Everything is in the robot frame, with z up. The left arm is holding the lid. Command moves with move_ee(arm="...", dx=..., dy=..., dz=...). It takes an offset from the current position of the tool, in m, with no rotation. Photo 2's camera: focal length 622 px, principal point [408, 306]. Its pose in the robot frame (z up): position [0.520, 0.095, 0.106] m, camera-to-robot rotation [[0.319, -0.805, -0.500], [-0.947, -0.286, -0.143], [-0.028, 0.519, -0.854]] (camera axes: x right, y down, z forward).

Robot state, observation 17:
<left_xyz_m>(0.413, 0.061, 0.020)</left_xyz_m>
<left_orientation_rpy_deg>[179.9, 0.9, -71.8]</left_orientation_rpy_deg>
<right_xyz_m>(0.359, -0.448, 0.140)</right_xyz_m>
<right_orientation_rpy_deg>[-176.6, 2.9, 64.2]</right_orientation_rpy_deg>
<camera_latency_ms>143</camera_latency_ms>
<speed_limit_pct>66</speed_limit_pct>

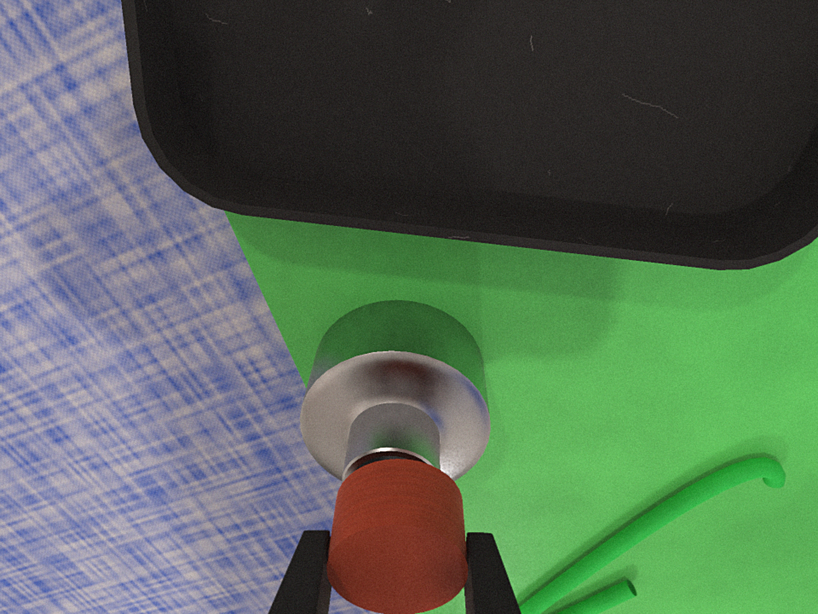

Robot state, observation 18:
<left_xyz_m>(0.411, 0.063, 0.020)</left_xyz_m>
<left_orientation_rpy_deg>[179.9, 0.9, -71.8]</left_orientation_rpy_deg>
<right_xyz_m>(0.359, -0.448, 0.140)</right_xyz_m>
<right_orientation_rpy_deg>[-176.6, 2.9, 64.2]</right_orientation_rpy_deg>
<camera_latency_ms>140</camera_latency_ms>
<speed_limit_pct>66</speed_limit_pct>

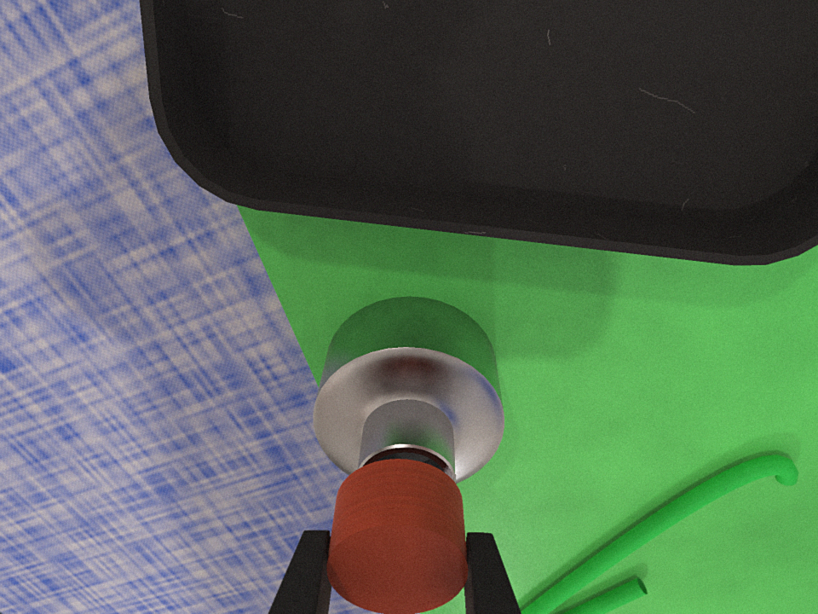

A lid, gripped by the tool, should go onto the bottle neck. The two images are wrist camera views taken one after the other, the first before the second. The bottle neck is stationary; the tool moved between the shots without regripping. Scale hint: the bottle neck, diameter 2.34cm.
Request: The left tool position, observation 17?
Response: (0.413, 0.061, 0.020)
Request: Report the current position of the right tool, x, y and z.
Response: (0.359, -0.448, 0.140)
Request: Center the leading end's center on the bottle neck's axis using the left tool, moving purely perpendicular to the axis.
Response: move_ee(arm="left", dx=0.001, dy=-0.001, dz=0.000)
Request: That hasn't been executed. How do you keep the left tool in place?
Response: move_ee(arm="left", dx=0.000, dy=0.000, dz=0.000)
